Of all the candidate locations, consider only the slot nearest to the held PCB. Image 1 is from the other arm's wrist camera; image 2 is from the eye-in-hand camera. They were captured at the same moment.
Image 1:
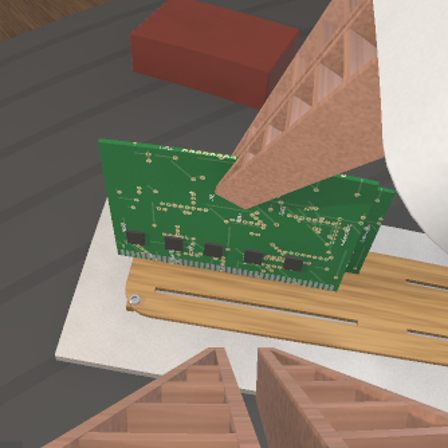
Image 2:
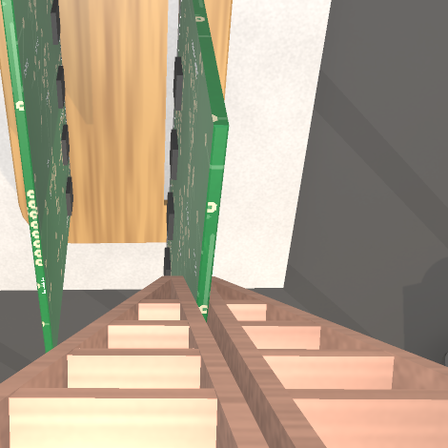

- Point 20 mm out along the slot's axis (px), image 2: (177, 91)
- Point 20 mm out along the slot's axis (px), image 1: (263, 278)
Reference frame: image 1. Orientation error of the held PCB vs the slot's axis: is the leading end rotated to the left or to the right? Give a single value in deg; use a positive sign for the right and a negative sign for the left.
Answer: 0.8
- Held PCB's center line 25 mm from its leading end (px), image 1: (230, 228)
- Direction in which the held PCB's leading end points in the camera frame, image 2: [0.01, -0.64, 0.77]
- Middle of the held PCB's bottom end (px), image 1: (226, 271)
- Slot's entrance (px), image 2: (172, 46)
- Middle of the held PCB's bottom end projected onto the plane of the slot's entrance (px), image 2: (170, 104)
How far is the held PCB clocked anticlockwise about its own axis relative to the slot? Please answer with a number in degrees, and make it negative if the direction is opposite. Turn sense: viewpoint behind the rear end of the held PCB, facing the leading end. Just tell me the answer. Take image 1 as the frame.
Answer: -1.2
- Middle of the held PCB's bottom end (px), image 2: (175, 154)
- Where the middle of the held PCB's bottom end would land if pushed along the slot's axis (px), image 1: (223, 300)
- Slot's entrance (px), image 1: (257, 306)
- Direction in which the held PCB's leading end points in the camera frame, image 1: [0.00, 0.49, 0.87]
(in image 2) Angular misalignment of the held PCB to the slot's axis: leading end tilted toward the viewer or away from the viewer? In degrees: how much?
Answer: 0.8° toward
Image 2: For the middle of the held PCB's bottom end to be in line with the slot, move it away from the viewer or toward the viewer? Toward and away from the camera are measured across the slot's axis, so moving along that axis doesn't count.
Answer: Toward
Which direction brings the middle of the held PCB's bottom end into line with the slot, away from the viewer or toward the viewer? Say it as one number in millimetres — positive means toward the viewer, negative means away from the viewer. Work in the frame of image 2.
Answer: 13.6
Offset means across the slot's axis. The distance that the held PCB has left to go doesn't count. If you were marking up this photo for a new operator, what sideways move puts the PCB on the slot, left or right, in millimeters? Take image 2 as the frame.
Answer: Right, 1.8 mm
